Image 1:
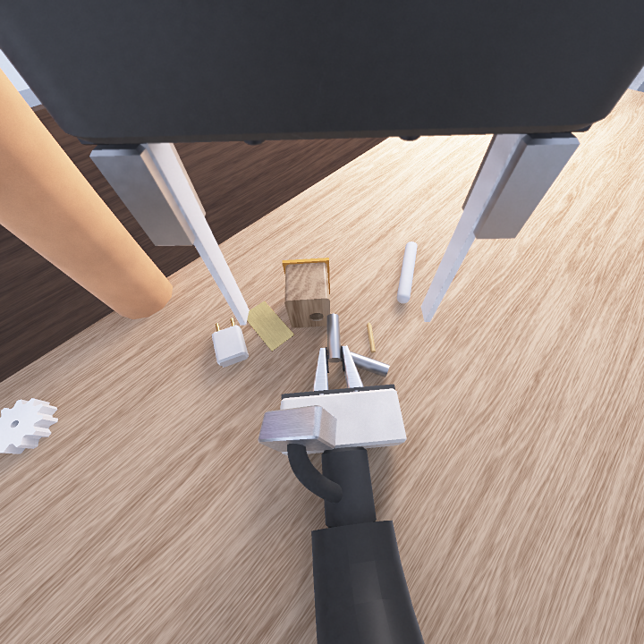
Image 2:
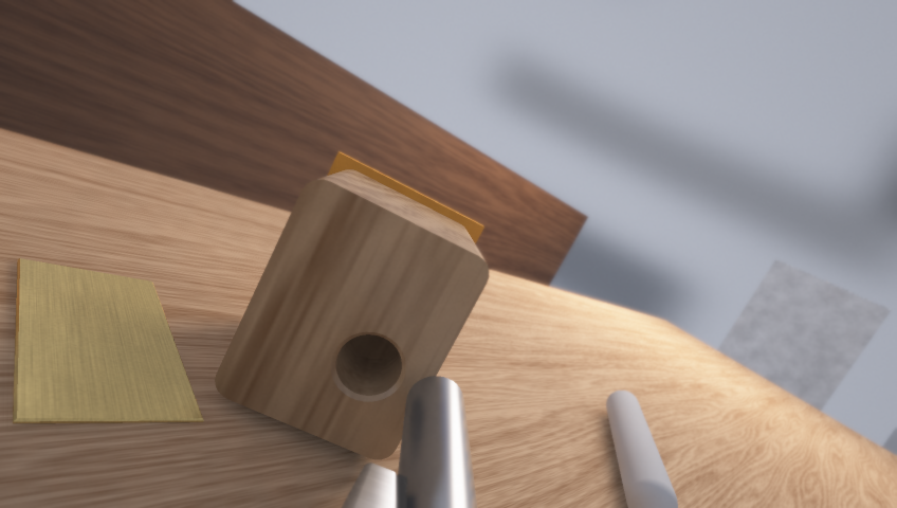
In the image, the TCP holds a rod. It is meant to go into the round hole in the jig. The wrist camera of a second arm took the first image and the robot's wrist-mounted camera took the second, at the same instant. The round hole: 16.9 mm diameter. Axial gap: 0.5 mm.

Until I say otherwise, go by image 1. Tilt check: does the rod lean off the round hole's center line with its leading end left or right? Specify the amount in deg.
2° right
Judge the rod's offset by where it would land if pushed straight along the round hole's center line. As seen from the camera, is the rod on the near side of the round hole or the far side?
far
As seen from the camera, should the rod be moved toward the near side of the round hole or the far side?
near
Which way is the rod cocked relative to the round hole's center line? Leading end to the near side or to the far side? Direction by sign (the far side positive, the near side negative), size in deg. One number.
0
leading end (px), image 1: (332, 316)
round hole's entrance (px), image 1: (316, 317)
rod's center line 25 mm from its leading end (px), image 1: (333, 335)
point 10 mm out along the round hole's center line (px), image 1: (317, 324)
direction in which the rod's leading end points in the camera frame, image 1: [-0.03, -0.86, 0.51]
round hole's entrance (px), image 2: (368, 367)
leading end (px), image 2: (435, 403)
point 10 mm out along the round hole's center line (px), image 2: (364, 385)
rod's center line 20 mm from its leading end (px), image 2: (435, 446)
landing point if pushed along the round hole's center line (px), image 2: (435, 402)
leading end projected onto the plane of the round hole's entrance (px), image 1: (332, 316)
